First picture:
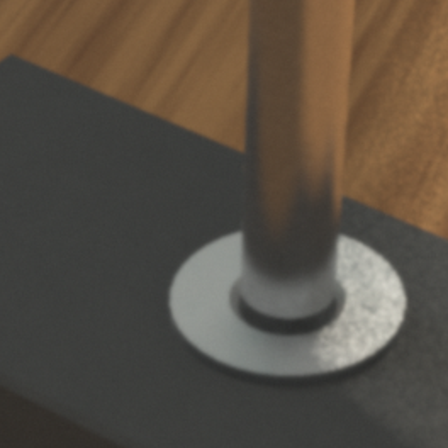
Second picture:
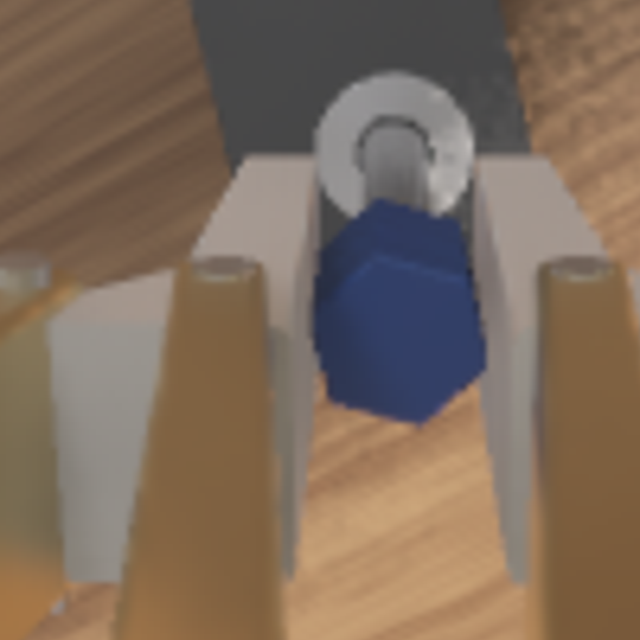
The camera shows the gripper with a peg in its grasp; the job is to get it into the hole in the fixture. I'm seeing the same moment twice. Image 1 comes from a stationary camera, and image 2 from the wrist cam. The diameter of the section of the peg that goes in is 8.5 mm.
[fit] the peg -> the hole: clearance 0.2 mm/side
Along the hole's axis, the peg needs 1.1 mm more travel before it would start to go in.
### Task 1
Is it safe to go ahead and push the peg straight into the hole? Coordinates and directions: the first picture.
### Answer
Yes. It's lined up and straight, so guide it straight in.

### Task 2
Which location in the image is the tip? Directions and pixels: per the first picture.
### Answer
(287, 288)

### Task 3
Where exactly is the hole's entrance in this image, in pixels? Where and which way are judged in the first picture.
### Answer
(287, 297)

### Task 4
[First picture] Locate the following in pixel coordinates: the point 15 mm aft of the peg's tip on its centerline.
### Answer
(294, 147)

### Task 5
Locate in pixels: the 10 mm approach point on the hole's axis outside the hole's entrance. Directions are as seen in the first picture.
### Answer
(289, 207)

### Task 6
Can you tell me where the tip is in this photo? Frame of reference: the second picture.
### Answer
(394, 154)

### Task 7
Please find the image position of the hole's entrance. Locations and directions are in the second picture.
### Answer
(394, 152)

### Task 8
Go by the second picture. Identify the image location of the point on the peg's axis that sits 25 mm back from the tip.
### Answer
(395, 205)

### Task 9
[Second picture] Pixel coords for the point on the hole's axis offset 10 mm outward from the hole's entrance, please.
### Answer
(392, 171)

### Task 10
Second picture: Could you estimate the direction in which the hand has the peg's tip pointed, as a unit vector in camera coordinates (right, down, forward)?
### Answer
[0.00, -0.14, 0.99]

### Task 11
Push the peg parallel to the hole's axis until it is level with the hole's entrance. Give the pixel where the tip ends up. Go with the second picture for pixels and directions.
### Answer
(394, 152)

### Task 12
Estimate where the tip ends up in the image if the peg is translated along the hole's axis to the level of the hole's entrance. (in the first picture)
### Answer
(287, 298)
